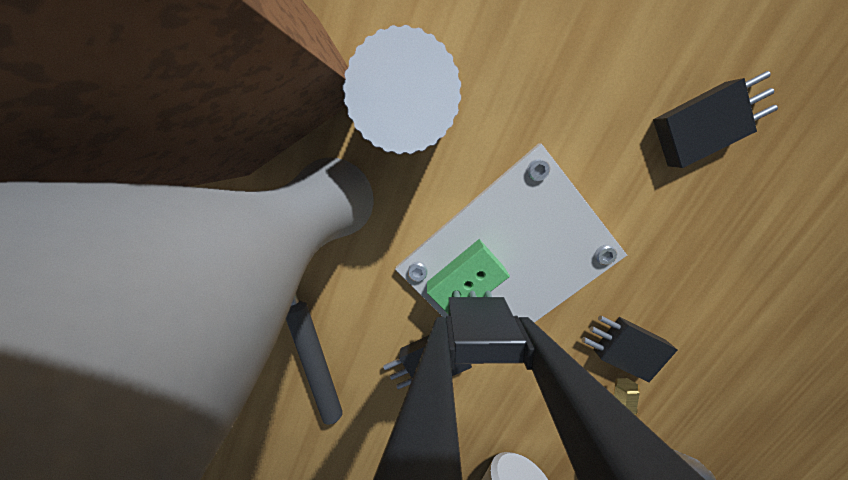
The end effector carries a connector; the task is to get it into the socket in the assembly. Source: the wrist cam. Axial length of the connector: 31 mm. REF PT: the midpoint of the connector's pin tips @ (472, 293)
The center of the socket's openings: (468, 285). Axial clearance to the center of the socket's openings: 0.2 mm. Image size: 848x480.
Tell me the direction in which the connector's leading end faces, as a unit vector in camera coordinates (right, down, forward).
[0.01, -0.29, 0.96]
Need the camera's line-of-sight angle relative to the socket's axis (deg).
26°
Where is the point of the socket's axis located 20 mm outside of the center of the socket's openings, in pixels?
(477, 318)
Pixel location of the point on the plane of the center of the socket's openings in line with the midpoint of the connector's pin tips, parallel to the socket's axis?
(472, 293)
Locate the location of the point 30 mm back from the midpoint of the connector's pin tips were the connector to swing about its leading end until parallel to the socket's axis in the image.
(489, 352)
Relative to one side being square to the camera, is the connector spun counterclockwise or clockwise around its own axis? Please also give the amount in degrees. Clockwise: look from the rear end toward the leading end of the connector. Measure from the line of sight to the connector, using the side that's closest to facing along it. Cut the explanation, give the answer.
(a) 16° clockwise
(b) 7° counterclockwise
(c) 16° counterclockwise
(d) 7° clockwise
a
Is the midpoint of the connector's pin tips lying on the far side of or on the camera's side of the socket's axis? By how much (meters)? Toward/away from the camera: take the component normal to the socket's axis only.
far side, 0.0030 m
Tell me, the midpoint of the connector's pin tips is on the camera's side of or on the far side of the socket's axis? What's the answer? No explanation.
far side
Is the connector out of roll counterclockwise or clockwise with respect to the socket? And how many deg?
clockwise, 42°
